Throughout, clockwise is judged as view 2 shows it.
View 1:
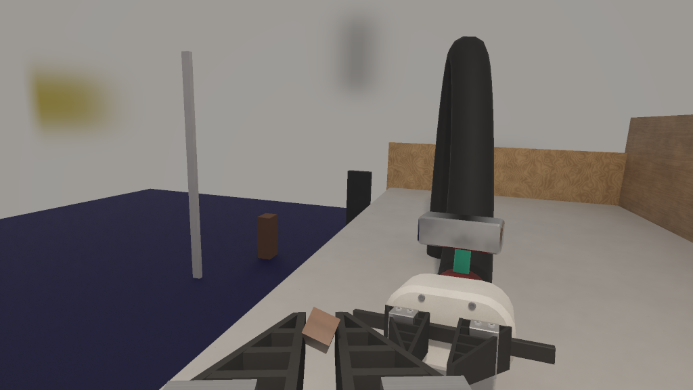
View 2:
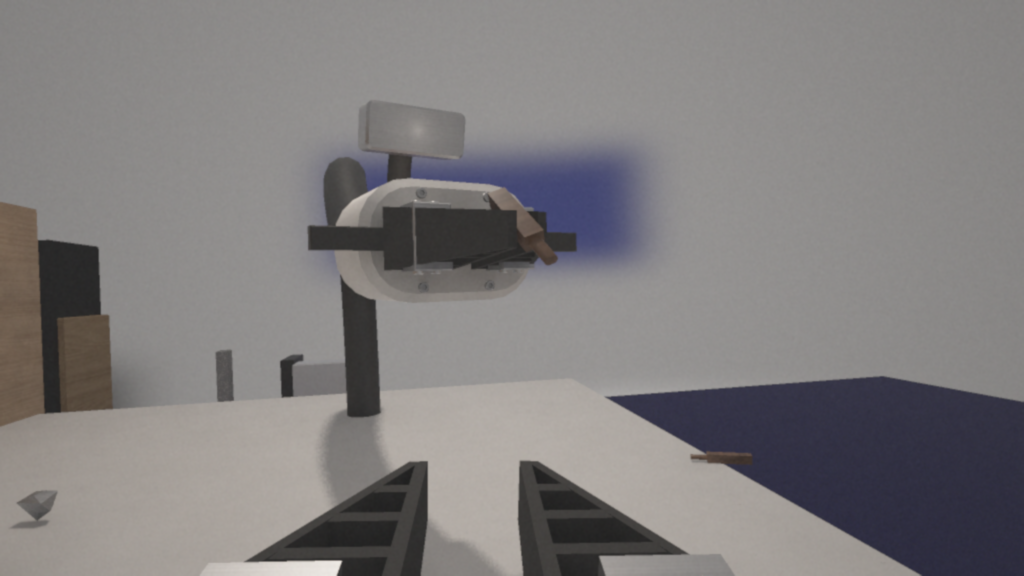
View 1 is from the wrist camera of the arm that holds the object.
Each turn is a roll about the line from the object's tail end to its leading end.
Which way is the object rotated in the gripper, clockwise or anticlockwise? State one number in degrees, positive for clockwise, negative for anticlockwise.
-25
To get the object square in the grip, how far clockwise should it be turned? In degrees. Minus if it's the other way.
+25
